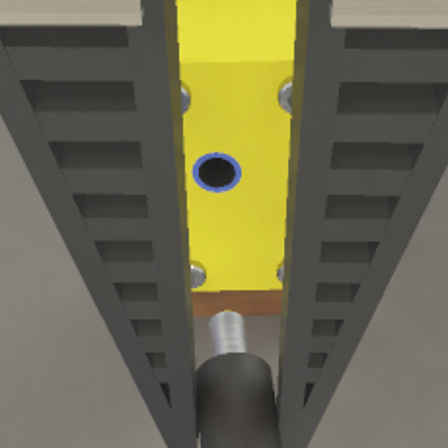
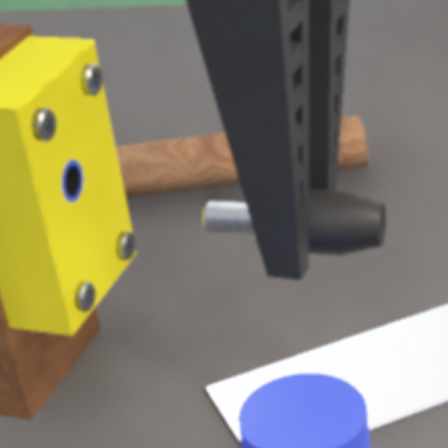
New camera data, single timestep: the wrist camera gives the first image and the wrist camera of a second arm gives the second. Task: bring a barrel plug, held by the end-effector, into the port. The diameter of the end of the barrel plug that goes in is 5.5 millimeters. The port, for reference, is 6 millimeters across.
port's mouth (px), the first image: [216, 172]
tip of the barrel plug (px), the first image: [226, 319]
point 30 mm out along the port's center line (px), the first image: [215, 318]
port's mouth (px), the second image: [72, 180]
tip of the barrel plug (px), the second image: [205, 216]
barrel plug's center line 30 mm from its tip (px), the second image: [367, 224]
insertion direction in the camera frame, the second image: [-0.95, -0.12, 0.30]
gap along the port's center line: 25 mm
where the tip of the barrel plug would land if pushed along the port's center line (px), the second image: [81, 204]
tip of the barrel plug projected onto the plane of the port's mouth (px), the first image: [226, 201]
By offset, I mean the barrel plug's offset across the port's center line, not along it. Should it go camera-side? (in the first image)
Yes.
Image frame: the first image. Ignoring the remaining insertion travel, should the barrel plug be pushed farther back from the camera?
No.
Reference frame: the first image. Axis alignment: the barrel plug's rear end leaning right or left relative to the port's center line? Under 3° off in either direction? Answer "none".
right
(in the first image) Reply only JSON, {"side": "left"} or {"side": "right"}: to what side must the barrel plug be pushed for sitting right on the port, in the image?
{"side": "left"}
